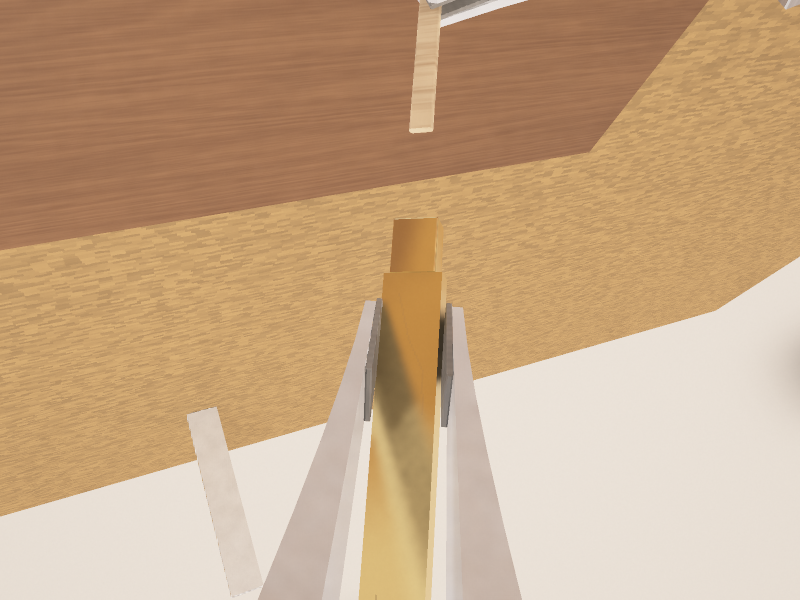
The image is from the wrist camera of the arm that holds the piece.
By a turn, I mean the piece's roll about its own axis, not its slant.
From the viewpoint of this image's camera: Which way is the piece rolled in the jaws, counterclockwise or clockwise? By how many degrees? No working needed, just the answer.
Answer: Counterclockwise, 14°
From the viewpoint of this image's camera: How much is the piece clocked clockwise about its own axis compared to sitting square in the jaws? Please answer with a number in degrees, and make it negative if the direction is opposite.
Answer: -14
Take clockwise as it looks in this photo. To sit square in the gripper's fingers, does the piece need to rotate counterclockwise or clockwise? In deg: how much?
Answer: Clockwise, 14°
